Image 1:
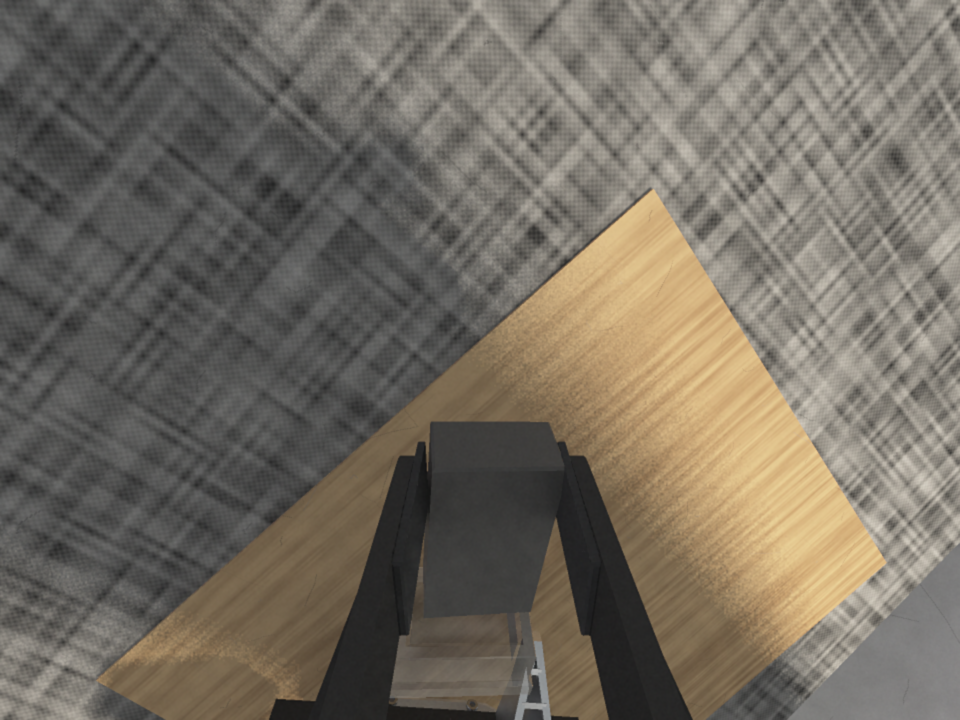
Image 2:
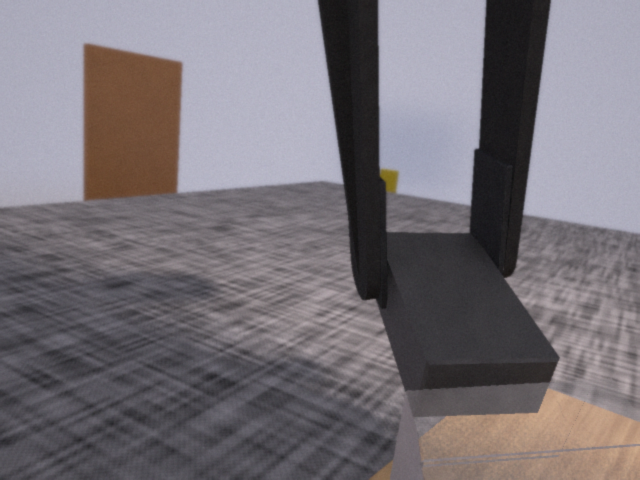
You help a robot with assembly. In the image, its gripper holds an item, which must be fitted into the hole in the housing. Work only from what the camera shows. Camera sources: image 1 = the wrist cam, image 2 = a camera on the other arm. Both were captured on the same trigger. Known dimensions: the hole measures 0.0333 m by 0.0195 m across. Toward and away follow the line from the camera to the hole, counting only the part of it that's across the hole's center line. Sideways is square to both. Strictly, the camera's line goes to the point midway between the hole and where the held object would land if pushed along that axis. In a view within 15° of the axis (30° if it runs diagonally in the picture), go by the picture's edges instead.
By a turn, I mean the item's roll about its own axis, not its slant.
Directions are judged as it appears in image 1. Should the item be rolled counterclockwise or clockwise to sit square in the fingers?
clockwise
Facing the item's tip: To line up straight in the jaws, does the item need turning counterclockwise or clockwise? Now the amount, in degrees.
7° counterclockwise
